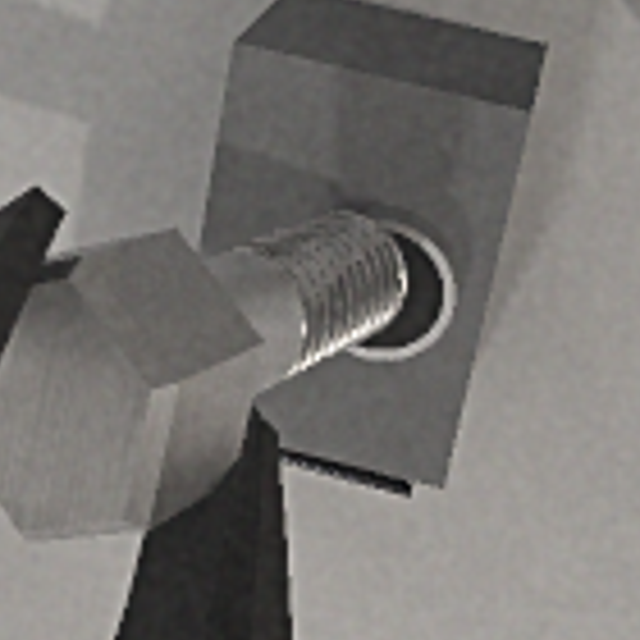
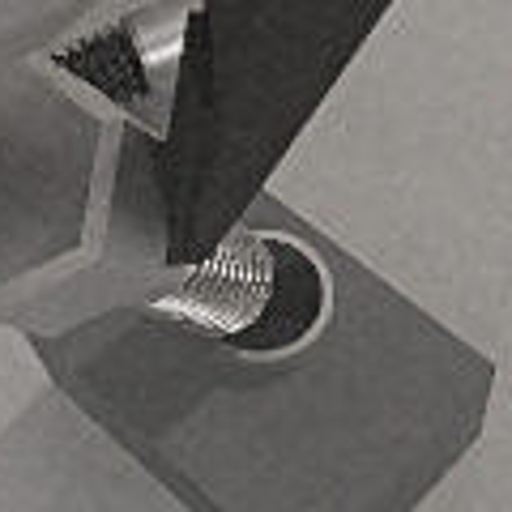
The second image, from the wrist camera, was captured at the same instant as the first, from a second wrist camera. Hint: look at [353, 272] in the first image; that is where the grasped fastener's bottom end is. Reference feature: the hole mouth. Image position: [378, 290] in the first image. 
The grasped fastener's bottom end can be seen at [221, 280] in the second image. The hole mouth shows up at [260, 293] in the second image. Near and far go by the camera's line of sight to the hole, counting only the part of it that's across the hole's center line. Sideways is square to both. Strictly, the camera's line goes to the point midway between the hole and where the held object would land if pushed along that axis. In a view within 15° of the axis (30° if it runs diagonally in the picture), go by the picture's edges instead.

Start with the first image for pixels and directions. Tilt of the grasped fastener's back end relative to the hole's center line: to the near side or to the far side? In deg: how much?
Near side, 2°

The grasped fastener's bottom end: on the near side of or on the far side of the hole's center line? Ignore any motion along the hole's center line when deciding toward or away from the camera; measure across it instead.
Near side

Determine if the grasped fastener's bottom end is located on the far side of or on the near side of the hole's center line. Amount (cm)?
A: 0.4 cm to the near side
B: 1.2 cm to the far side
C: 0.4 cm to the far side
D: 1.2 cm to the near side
A

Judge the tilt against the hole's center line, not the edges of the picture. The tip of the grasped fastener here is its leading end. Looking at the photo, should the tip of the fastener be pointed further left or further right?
It should be pointed further left.

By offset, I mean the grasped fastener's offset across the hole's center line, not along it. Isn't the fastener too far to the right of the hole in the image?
No

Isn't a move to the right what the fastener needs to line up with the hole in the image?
Yes
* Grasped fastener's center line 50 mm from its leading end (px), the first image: [153, 359]
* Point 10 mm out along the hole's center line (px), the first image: [367, 318]
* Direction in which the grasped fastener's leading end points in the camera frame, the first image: [0.44, -0.07, 0.90]
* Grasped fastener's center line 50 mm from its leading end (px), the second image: [76, 213]
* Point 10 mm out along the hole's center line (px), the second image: [256, 270]
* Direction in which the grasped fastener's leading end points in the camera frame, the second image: [0.52, 0.23, 0.82]
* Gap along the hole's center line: 0.6 cm
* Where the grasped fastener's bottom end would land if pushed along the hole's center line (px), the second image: [224, 292]
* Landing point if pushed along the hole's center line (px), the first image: [360, 257]

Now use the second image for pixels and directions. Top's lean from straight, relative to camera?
8° toward the camera.

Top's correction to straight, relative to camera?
8° away from the camera.
